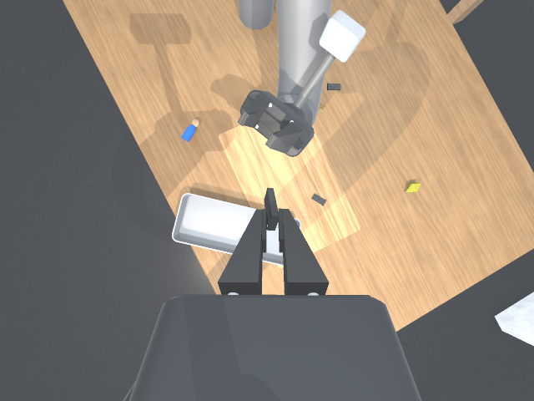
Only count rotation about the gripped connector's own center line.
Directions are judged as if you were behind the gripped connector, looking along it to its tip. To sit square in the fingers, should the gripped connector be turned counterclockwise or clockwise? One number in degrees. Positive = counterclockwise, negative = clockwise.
+13
